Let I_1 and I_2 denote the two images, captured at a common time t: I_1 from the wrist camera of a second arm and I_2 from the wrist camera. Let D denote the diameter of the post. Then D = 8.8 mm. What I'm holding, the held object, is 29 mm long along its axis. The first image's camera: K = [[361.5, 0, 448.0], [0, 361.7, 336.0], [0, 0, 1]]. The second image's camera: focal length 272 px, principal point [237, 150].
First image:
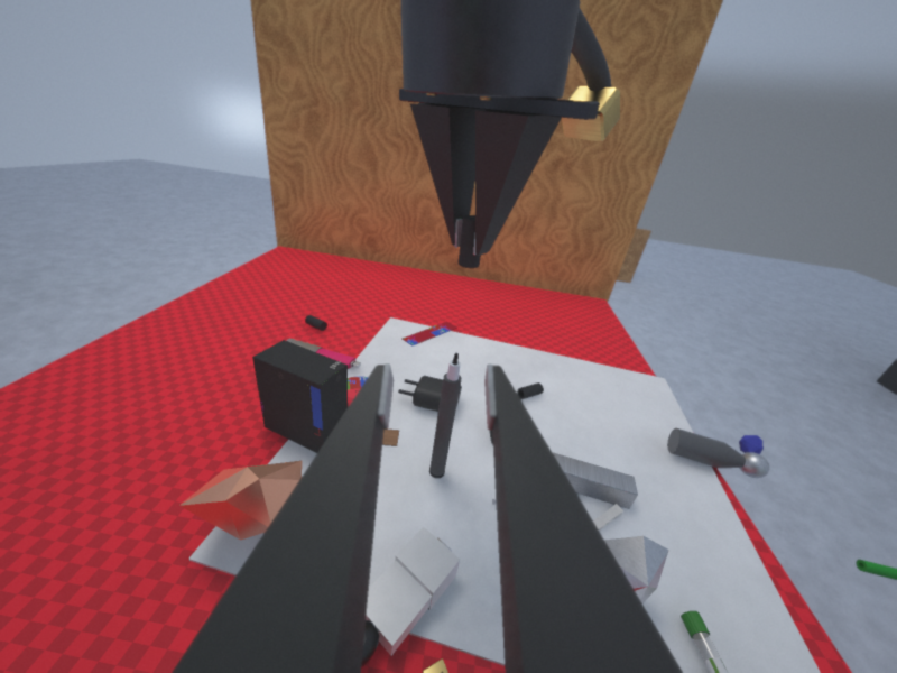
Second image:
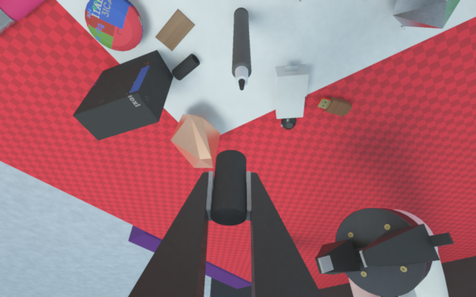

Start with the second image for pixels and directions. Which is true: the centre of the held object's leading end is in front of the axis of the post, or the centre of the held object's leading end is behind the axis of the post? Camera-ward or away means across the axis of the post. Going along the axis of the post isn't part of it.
in front
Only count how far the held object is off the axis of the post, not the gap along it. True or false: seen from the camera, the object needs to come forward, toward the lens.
False
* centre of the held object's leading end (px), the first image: [468, 264]
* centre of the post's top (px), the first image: [456, 353]
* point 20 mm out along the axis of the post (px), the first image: [460, 328]
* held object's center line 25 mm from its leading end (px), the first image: [473, 224]
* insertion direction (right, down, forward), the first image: [-0.13, 0.86, 0.50]
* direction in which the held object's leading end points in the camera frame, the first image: [-0.09, 0.85, 0.51]
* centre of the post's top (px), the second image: [241, 88]
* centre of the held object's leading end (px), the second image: [231, 159]
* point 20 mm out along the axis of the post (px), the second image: [241, 108]
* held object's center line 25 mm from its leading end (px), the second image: [228, 209]
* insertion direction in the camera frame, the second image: [0.01, -0.72, 0.70]
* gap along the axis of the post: 62 mm
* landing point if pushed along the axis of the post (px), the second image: [233, 83]
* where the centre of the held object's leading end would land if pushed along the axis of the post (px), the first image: [455, 348]
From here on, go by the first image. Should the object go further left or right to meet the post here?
right
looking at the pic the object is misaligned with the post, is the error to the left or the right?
to the left
